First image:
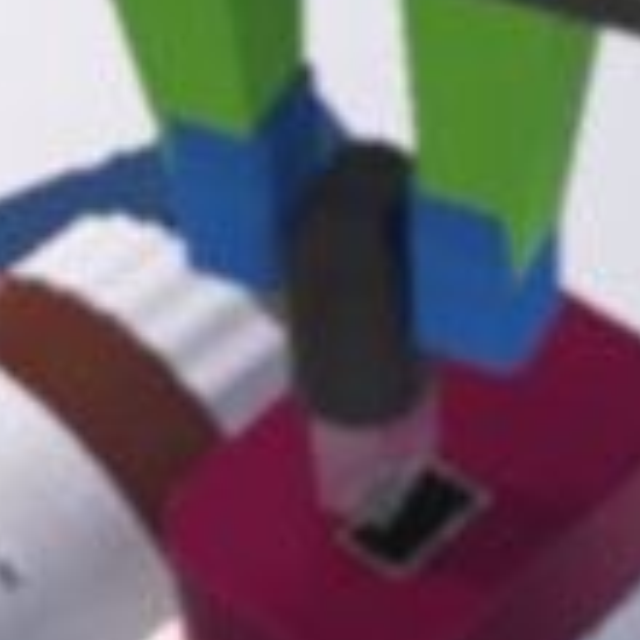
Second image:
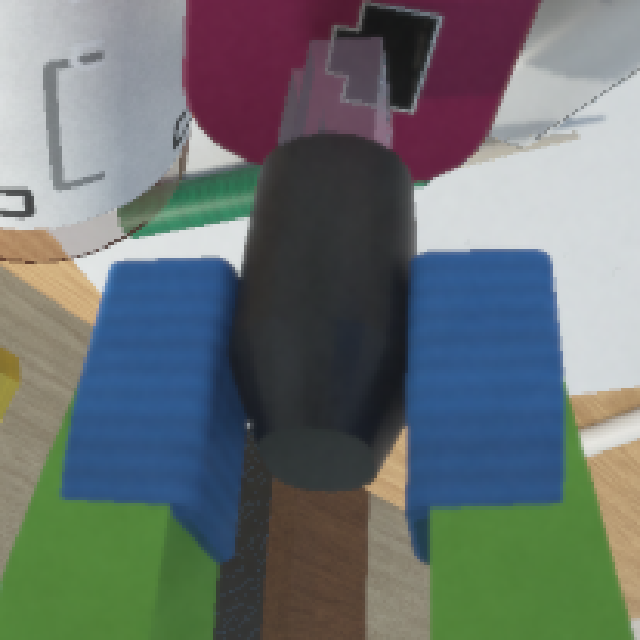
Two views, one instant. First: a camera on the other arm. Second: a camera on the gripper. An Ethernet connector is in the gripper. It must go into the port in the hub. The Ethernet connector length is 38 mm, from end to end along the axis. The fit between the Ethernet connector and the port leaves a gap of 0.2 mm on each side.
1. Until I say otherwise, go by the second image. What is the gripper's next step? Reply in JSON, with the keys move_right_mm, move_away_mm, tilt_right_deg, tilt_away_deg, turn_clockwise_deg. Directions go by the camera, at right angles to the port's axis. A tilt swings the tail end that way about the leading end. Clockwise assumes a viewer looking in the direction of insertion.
{"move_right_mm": 3.3, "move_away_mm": -0.3, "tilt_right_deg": 0, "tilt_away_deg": 0, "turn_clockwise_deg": 16}
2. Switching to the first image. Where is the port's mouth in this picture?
[412, 516]
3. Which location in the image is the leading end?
[380, 475]
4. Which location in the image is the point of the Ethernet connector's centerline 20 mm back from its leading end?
[370, 326]
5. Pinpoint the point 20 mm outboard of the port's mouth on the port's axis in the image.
[404, 371]
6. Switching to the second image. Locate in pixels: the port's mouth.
[389, 59]
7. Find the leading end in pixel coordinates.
[353, 86]
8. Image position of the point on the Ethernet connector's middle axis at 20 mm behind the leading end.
[335, 251]
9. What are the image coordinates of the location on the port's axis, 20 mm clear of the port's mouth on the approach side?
[379, 211]
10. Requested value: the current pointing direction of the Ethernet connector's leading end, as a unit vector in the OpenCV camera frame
[-0.03, -0.81, 0.59]
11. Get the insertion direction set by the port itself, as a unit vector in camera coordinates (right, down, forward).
[-0.03, -0.81, 0.59]
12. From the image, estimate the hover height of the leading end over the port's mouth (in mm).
4
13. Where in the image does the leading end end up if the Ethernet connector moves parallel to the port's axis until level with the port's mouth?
[356, 59]
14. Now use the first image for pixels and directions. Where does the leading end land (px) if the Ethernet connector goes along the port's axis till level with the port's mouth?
[381, 504]
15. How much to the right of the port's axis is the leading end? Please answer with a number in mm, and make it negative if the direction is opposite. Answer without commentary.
-3
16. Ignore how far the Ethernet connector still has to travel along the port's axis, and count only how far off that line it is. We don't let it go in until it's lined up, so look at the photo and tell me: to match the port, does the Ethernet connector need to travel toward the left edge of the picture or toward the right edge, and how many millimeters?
Toward the right edge, 3 mm
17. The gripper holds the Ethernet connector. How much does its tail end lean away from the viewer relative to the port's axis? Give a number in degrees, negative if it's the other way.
0
